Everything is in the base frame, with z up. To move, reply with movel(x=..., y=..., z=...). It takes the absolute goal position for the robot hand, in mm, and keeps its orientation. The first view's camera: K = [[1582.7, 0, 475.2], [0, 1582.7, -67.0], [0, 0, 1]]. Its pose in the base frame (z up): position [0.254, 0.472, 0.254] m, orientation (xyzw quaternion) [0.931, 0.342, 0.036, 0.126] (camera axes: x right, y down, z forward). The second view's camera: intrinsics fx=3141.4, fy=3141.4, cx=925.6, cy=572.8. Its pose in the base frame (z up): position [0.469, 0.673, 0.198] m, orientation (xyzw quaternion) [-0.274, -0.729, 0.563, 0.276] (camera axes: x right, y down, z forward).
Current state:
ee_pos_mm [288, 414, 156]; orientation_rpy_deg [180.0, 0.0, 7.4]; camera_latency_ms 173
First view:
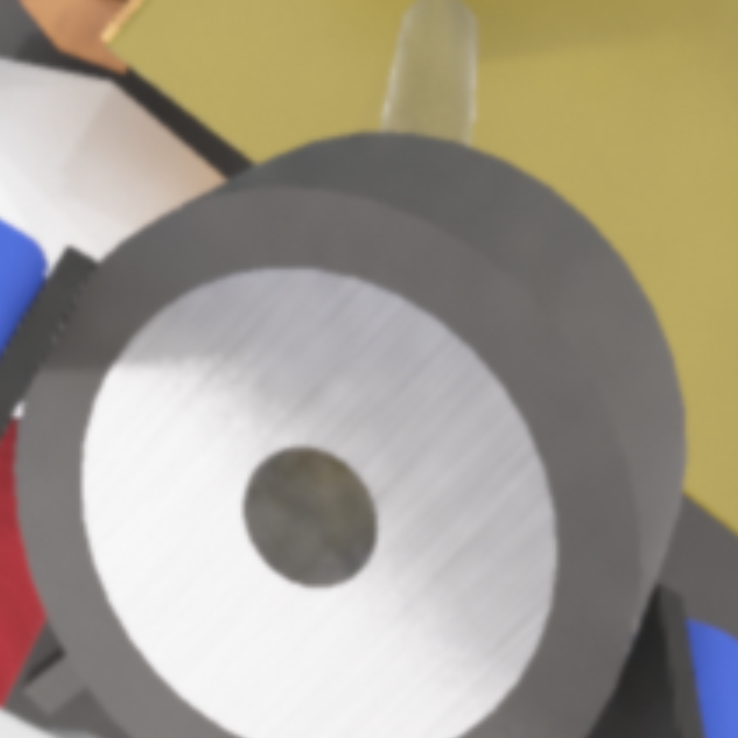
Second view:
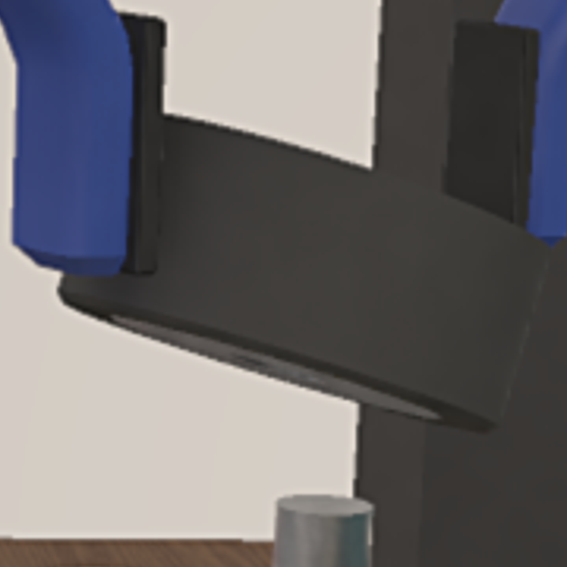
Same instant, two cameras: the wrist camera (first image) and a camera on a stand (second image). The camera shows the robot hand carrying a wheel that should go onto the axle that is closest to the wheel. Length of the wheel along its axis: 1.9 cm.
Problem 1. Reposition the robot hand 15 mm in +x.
movel(x=303, y=414, z=156)
